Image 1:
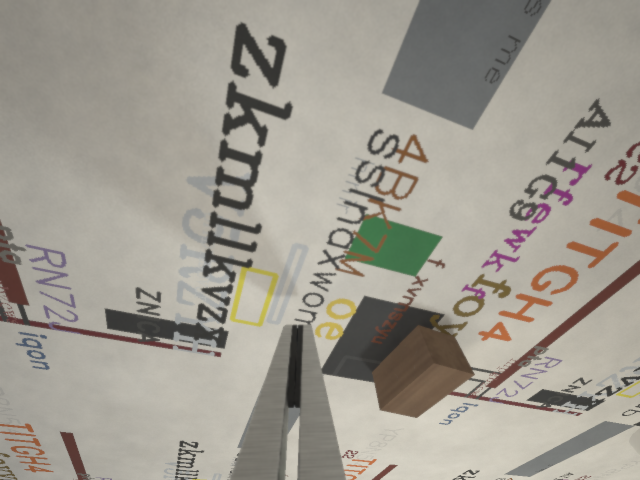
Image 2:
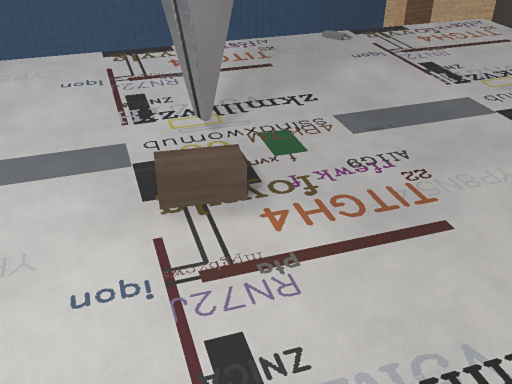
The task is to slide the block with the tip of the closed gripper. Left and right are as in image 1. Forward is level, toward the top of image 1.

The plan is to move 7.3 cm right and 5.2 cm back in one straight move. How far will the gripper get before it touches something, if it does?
About 5.4 cm
